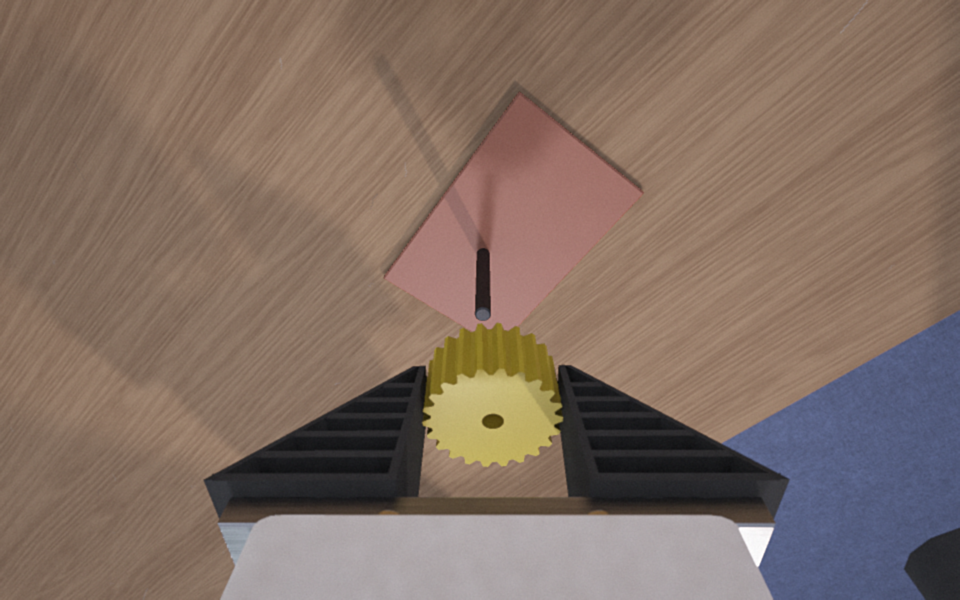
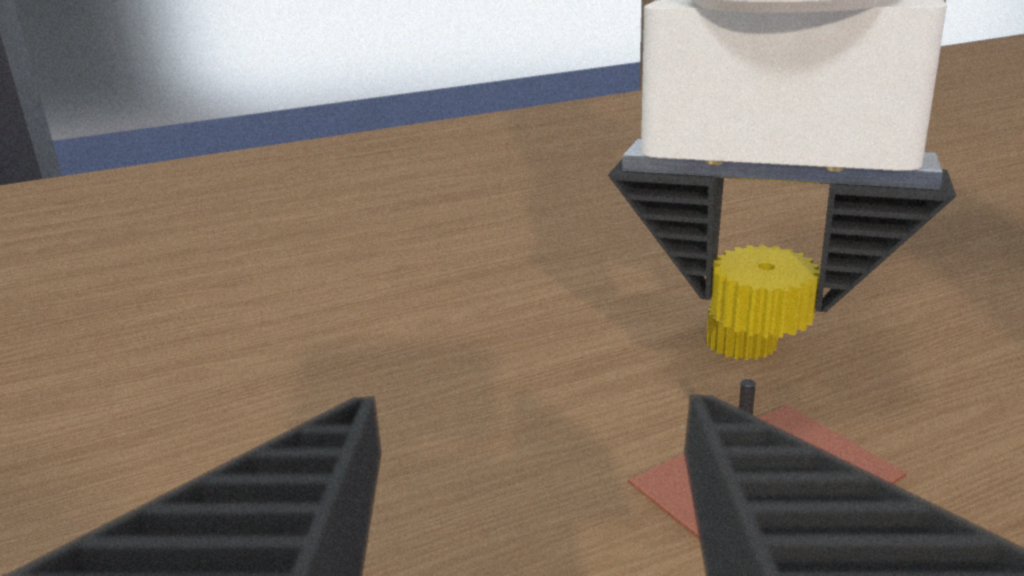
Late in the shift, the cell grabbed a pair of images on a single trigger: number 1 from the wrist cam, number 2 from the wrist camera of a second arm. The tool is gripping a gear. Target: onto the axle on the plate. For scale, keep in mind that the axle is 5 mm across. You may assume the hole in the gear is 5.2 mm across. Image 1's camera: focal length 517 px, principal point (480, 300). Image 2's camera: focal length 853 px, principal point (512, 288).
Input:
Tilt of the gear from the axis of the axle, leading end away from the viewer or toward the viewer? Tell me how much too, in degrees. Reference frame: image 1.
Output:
Toward, 3°
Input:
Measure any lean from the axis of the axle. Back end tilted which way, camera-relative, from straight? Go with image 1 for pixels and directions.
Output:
Away from the camera.
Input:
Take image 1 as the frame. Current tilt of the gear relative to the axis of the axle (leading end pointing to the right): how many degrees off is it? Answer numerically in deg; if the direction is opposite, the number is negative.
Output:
-1
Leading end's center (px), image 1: (491, 373)
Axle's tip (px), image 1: (482, 315)
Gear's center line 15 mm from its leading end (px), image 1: (492, 416)
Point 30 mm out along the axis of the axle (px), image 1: (482, 379)
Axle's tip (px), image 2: (748, 382)
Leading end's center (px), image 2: (761, 311)
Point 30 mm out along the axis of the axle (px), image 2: (755, 303)
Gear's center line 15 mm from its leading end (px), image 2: (765, 270)
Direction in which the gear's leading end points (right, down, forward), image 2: [0.05, 0.88, 0.47]
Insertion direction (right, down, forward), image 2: [0.04, 0.90, 0.43]
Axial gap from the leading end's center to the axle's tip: 27.3 mm
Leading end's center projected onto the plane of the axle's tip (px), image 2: (755, 383)
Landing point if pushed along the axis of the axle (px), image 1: (490, 315)
